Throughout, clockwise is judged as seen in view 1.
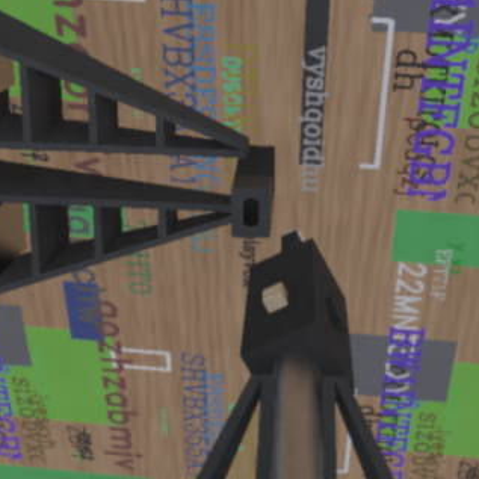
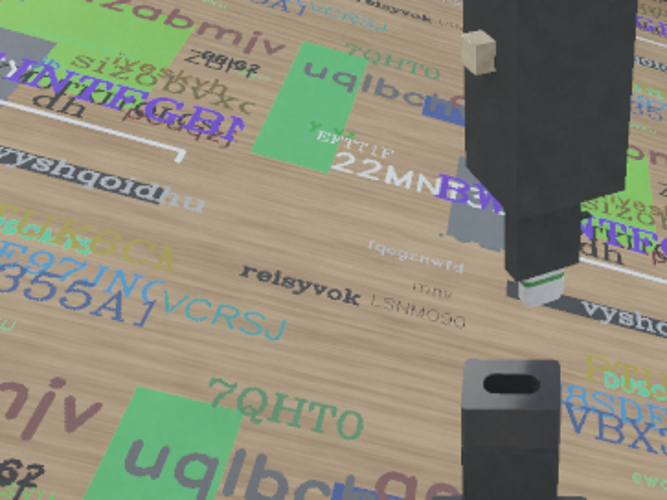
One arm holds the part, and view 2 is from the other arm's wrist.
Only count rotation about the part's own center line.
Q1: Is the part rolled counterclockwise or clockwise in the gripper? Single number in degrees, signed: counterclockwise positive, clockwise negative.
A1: 28

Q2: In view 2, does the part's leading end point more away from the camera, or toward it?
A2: away
